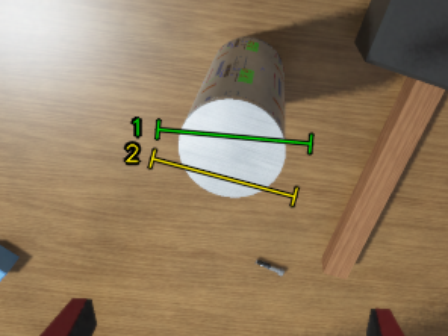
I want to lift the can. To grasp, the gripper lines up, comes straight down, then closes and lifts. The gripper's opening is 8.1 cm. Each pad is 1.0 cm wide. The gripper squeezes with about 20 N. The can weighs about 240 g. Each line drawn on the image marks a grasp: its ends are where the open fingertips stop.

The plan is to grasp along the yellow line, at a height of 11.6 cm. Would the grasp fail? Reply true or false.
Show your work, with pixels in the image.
Open fingertips: [152, 158] and [294, 196]
Way in: clear.
The fingers overlap it by 1.8 cm from their tips.
They meet a corner or a slope.
That's too steep for friction to hold.
Answer: true
